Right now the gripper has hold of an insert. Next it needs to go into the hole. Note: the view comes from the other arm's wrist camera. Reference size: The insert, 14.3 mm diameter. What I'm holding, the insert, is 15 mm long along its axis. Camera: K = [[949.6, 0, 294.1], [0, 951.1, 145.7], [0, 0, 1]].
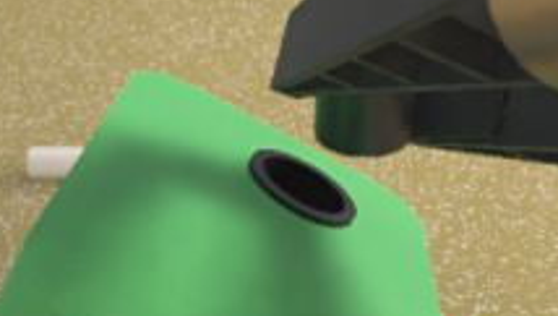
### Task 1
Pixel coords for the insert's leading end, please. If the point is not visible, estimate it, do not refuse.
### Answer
(362, 132)
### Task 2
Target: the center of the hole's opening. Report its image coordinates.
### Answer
(304, 184)
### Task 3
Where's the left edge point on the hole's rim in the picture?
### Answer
(264, 159)
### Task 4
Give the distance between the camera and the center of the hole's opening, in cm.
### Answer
14.5 cm
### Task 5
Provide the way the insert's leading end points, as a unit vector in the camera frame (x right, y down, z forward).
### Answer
[0.01, 0.86, 0.51]
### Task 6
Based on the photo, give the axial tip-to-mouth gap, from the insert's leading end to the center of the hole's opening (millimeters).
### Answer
12.3 mm
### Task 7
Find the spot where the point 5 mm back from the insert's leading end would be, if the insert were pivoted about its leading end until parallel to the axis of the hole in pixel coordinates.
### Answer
(379, 104)
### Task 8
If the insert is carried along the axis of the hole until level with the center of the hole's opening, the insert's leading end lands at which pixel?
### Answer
(321, 199)
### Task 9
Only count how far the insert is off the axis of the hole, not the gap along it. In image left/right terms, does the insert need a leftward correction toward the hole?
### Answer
Yes
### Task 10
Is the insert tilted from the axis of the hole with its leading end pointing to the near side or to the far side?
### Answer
Far side
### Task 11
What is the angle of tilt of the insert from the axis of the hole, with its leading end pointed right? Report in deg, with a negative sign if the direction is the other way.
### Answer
26
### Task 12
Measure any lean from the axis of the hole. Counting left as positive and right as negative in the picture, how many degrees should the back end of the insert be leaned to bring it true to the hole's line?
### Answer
-26°
